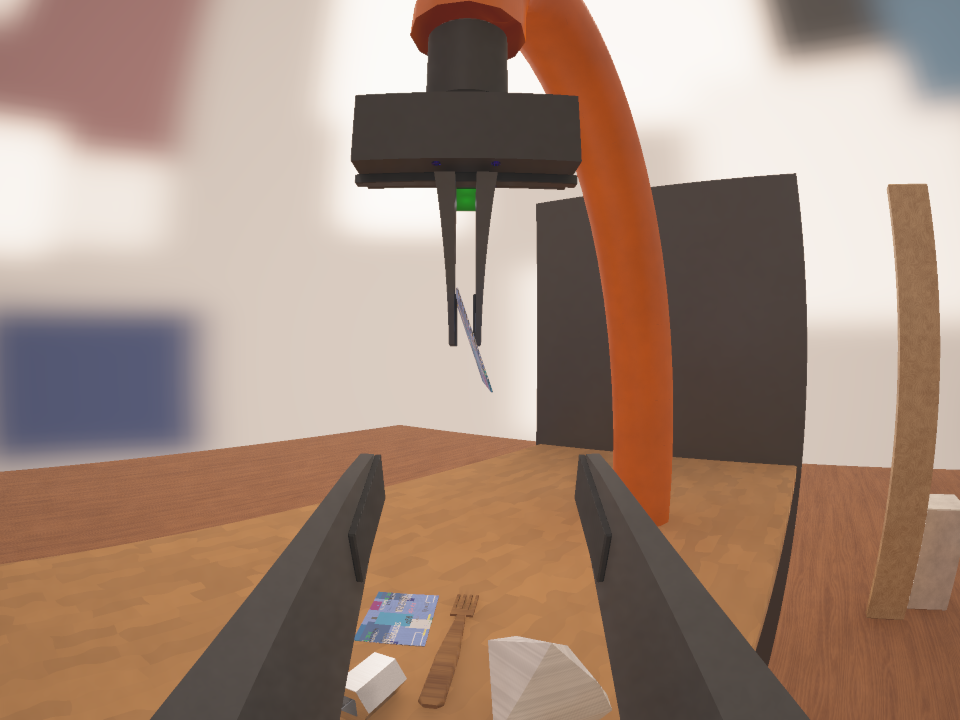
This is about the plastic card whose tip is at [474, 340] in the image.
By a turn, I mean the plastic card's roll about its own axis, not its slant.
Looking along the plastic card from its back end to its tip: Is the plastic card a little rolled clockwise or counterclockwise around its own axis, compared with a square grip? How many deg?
Clockwise, 19 deg
